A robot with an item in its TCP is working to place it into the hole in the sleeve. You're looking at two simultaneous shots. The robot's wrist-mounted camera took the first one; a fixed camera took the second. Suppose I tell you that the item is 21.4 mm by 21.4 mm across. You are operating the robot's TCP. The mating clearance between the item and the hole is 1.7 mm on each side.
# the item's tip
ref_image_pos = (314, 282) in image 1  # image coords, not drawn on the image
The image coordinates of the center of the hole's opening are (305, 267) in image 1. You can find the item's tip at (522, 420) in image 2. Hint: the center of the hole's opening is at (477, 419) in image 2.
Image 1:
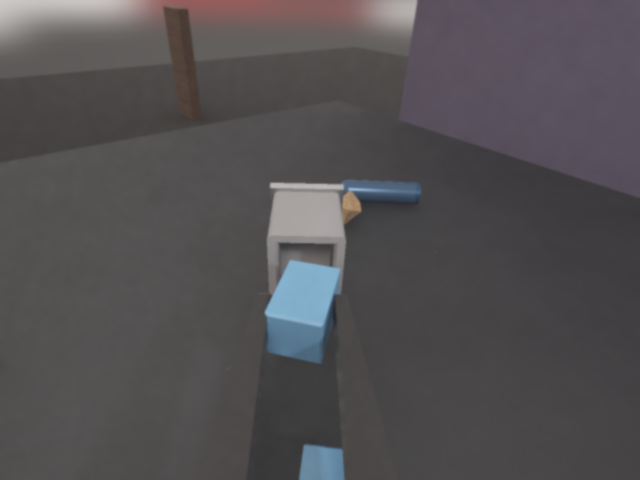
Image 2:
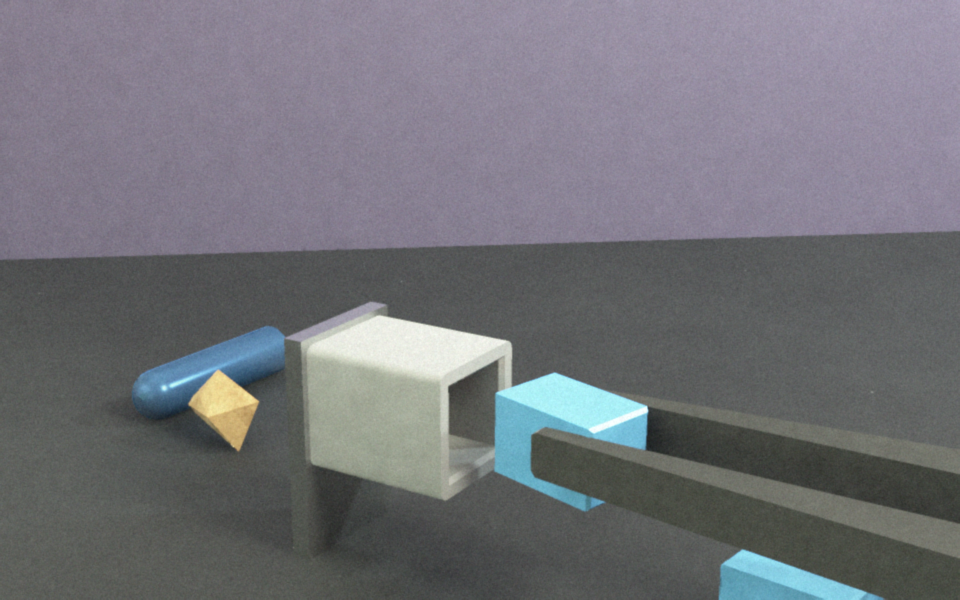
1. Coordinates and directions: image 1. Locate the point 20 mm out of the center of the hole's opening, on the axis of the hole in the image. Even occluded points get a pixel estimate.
(305, 297)
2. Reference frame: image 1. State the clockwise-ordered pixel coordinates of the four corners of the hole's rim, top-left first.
(278, 244), (334, 246), (331, 289), (279, 288)
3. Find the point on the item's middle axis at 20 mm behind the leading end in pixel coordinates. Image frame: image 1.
(302, 314)
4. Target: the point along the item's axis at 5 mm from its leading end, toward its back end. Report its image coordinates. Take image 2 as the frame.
(536, 426)
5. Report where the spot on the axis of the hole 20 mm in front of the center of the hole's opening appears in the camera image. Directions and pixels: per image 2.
(544, 434)
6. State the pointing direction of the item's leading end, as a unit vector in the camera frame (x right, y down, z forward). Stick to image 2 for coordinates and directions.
[-0.69, -0.23, 0.69]
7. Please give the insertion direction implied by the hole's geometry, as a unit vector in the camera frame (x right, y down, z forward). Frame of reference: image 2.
[-0.85, -0.16, 0.51]
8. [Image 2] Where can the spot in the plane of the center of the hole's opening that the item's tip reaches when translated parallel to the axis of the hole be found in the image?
(485, 412)
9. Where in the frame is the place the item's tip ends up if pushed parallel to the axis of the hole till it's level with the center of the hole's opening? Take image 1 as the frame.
(314, 266)
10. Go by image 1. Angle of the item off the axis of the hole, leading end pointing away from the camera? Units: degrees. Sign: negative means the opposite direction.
-0.4
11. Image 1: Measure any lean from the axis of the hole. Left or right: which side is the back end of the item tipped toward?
Left
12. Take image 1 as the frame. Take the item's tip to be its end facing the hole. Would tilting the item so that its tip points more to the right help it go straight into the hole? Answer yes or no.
no
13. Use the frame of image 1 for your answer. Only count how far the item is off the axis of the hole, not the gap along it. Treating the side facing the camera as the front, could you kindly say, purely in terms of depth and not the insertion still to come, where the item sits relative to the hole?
In front of it
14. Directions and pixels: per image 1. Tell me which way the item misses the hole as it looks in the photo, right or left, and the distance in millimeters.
Right, 3.9 millimeters
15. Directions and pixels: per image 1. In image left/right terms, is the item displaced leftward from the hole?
No
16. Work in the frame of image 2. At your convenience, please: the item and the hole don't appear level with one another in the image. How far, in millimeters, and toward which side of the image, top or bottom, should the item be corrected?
Toward the bottom, 2.3 mm
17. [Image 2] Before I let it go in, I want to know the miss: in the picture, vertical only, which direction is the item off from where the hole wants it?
Up
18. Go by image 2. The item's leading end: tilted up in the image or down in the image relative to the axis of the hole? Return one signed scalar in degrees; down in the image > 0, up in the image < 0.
-6.8
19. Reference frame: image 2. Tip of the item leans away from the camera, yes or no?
Yes
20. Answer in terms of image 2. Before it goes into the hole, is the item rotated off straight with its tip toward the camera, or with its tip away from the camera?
It's rotated with its tip away from the camera.
